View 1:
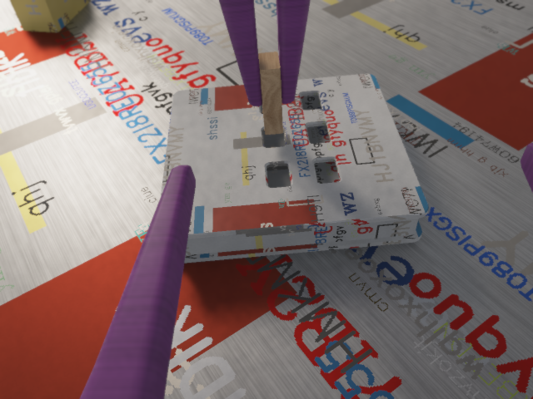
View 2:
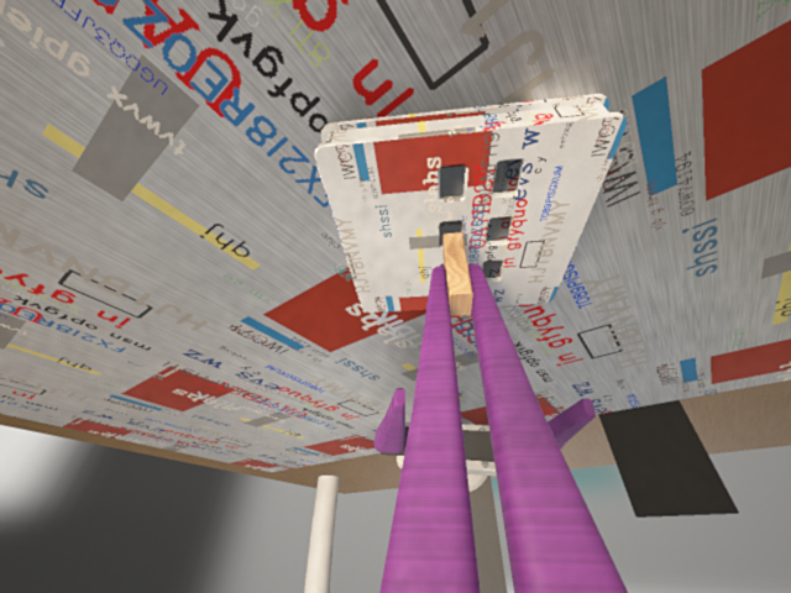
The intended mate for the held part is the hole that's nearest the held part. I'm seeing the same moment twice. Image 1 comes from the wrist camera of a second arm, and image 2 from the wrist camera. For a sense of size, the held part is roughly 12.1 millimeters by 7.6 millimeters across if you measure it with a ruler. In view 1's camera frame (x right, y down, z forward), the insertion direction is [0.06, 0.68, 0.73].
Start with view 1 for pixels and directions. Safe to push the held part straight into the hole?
Yes. It's lined up and straight, so slide it straight in.
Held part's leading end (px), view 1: [273, 125]
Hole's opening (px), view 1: [273, 136]
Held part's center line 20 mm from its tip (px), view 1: [270, 84]
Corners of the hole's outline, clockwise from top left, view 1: [262, 127], [282, 125], [285, 145], [264, 147]
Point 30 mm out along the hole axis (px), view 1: [269, 74]
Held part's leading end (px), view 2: [452, 245]
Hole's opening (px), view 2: [451, 235]
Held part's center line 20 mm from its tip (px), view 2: [457, 282]
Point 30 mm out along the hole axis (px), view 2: [458, 291]
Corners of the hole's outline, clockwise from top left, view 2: [440, 222], [463, 221], [461, 246], [440, 248]
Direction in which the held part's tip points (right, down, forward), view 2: [0.02, -0.78, 0.63]
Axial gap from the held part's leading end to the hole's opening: 6 mm
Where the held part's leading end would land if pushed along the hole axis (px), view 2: [451, 235]
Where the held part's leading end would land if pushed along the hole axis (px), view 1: [273, 136]
